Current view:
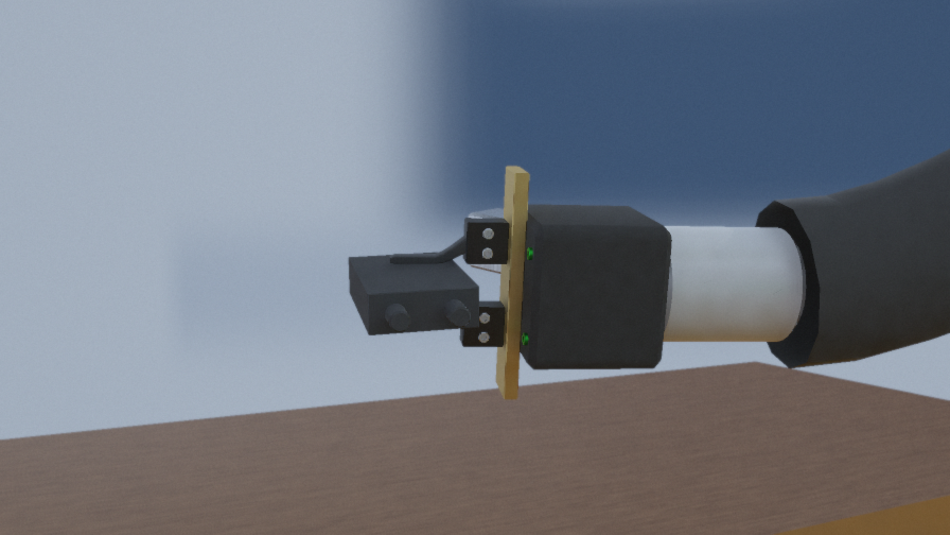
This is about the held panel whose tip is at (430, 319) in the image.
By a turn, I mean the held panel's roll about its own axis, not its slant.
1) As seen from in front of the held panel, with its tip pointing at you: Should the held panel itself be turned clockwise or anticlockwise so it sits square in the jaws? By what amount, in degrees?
Clockwise, 3 degrees
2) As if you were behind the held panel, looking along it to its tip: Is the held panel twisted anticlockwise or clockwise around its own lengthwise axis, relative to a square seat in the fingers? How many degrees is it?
Clockwise, 3 degrees
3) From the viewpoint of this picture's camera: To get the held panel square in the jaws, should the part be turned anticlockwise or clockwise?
Clockwise
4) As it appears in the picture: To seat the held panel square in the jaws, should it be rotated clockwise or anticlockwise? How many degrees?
Clockwise, 3 degrees
